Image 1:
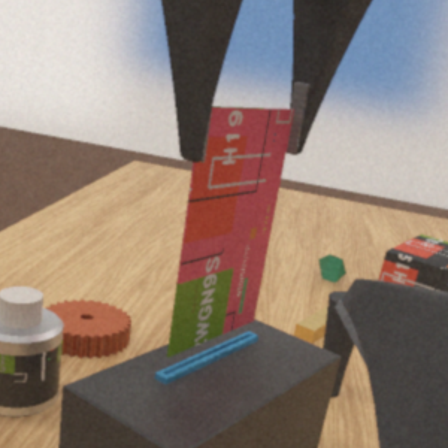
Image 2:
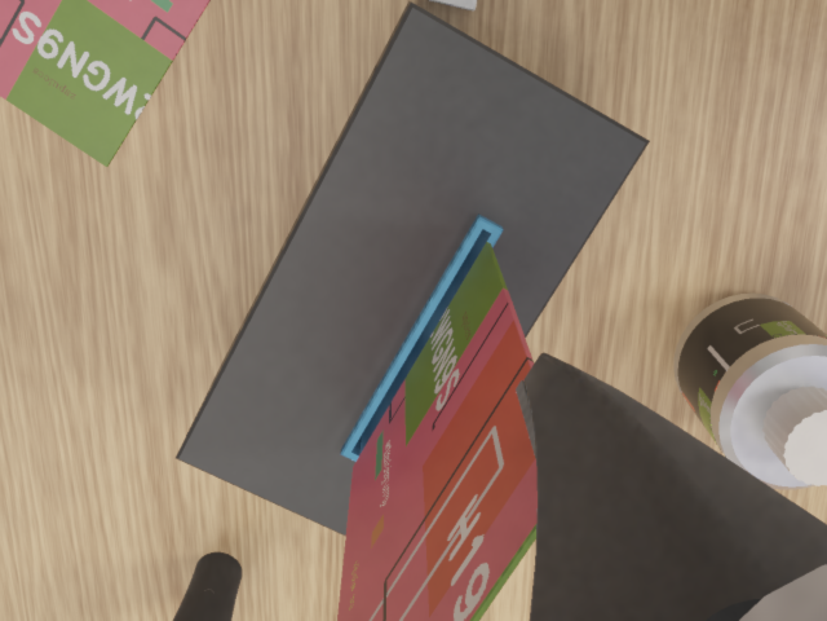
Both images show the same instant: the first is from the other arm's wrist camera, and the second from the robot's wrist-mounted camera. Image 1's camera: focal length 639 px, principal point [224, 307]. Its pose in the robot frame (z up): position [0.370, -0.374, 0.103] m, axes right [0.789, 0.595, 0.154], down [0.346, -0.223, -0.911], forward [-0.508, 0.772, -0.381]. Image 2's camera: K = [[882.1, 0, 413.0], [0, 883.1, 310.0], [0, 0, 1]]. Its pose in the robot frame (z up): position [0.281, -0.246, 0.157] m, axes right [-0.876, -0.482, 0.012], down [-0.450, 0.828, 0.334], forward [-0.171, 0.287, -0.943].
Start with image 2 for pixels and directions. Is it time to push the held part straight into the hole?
Yes. It's lined up and straight, so slide it straight in.
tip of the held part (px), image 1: [213, 337]
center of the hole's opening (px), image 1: [211, 352]
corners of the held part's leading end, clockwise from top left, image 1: [169, 356], [250, 321], [252, 322], [170, 357]
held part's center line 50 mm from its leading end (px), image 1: [234, 212]
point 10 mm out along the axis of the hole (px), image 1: [215, 329]
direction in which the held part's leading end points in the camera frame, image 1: [-0.15, 0.91, 0.38]
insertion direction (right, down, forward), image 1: [-0.15, 0.91, 0.38]
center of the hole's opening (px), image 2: [418, 347]
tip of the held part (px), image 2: [418, 359]
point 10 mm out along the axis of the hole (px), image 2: [419, 367]
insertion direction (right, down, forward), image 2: [-0.01, -0.33, 0.94]
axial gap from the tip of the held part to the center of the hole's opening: 0.006 m
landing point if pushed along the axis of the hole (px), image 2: [418, 347]
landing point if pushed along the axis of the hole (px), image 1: [211, 352]
